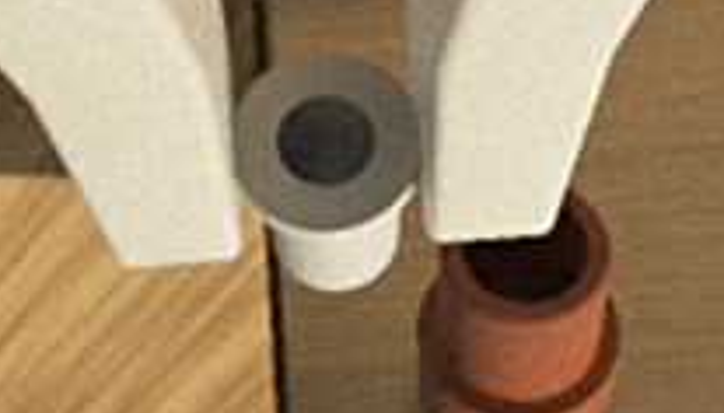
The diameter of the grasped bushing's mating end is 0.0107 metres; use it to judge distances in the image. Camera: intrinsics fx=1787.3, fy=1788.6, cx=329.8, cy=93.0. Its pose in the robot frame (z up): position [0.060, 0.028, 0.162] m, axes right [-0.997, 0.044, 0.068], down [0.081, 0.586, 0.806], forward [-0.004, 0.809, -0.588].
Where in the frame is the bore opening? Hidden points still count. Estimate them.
[525, 247]
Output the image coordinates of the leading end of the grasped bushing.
[335, 229]
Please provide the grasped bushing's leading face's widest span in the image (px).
126
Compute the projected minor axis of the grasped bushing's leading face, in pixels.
118
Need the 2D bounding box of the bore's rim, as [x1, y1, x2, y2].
[460, 193, 590, 303]
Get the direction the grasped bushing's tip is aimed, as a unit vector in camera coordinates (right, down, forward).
[0.04, 0.40, 0.92]
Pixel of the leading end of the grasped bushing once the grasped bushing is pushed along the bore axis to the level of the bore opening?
[338, 273]
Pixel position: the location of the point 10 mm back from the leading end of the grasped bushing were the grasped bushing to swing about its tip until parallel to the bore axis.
[329, 163]
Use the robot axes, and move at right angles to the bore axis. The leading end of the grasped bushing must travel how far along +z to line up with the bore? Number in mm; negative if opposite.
-1.1
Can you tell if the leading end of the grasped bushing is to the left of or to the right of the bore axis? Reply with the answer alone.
left
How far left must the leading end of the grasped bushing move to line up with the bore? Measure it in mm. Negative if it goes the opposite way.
-16.3
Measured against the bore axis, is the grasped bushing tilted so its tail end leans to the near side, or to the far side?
near side
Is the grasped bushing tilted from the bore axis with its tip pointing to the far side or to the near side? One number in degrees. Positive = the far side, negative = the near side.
12.3
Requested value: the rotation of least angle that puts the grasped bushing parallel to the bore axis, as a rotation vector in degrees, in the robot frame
[12, 0, 0]
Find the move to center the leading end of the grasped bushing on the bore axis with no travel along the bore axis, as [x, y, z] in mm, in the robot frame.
[-16.6, 0.0, -1.1]
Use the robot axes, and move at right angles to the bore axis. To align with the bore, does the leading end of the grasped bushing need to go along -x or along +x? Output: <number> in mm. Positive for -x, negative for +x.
16.6
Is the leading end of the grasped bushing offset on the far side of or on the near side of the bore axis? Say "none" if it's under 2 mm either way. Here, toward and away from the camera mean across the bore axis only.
near side
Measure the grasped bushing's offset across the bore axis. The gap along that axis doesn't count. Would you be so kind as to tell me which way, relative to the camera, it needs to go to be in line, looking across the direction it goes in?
Away from the camera
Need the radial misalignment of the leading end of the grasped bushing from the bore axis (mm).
16.6
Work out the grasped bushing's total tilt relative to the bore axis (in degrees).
12.4
